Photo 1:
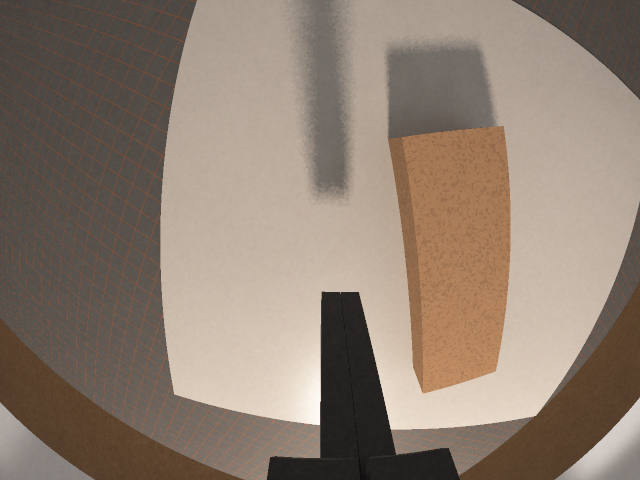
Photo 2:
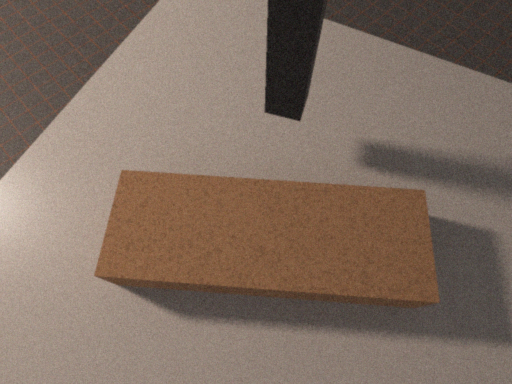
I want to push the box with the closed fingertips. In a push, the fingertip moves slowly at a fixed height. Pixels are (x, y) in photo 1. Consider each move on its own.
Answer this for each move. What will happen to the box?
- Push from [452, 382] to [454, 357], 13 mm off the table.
It slides along with almost no turn.
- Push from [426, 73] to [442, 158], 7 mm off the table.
It slides along with almost no turn.
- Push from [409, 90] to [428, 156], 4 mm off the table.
It slides along with almost no turn.
